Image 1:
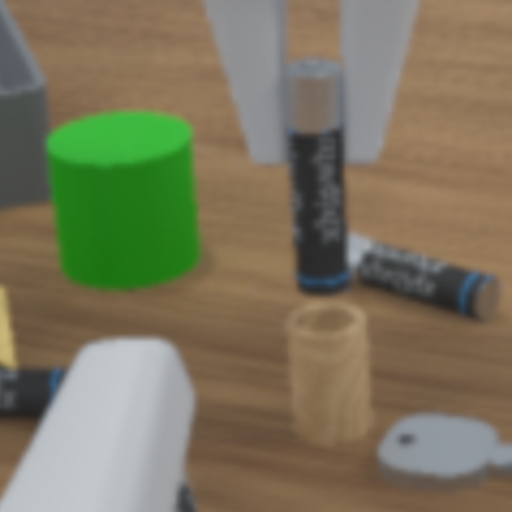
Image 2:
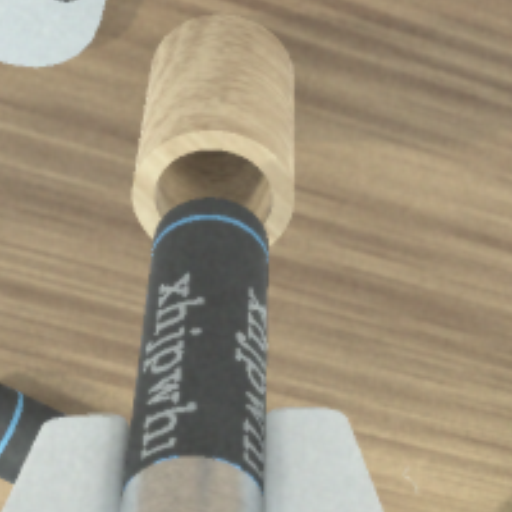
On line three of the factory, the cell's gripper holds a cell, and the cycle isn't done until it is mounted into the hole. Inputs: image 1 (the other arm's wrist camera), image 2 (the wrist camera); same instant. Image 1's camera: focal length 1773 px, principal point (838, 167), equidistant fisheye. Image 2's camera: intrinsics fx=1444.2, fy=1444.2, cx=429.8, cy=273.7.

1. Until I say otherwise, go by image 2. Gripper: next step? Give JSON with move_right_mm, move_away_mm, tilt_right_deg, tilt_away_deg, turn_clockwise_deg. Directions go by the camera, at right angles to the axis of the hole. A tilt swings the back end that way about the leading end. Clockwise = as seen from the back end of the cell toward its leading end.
{"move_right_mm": -0.1, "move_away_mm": 0.0, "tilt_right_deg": 0, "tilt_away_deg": 0, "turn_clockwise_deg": 0}
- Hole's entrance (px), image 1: (326, 320)
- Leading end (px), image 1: (323, 287)
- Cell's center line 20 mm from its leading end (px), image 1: (317, 189)
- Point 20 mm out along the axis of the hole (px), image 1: (320, 224)
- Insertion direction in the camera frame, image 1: [-0.06, 0.93, 0.36]
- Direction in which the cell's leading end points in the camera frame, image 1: [-0.06, 0.93, 0.36]
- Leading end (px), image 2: (211, 242)
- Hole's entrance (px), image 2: (213, 198)
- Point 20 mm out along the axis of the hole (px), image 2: (203, 332)
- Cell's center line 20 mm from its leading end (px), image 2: (201, 387)
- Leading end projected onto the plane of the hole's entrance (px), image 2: (214, 198)
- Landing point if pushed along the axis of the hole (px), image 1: (325, 320)
